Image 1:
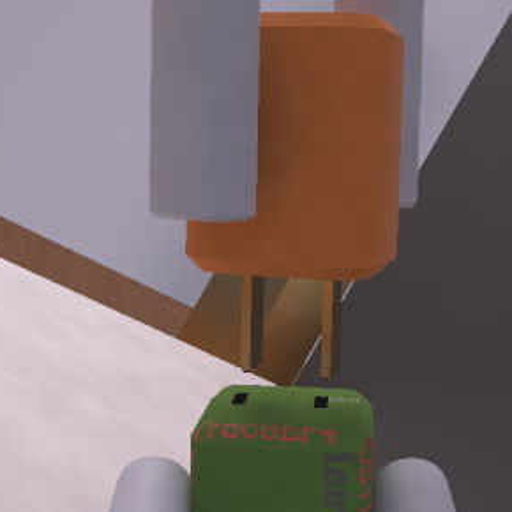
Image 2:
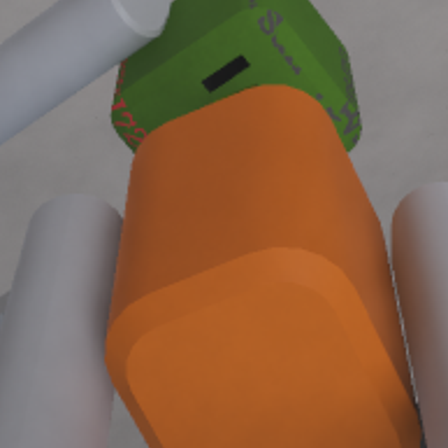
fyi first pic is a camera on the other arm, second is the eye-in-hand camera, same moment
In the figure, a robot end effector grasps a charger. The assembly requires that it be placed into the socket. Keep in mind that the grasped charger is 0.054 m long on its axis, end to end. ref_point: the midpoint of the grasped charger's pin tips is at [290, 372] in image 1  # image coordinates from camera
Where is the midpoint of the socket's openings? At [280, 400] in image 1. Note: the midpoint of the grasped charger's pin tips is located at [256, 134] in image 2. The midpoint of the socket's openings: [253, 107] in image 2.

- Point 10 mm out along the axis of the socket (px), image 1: [282, 337]
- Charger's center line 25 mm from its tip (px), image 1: [294, 211]
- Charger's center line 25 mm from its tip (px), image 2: [259, 240]
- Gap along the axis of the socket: 5 mm
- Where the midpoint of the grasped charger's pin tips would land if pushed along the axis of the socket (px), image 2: [256, 117]
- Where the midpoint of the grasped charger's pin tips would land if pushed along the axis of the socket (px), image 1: [289, 401]
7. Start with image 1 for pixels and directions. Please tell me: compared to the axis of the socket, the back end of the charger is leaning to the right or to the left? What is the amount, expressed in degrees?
0°
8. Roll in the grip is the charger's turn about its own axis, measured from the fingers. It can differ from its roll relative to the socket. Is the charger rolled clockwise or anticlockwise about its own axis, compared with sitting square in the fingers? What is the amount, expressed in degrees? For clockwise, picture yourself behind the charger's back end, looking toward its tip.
23° anticlockwise
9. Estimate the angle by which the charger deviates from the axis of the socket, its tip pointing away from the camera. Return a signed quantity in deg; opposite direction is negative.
0
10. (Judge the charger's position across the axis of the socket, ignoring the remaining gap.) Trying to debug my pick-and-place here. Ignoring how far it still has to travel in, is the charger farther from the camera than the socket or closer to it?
Closer
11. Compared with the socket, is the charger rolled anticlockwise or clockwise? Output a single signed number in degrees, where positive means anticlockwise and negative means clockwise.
-12
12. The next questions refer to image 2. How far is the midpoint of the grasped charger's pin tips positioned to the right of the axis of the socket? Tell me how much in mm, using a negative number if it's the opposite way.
0
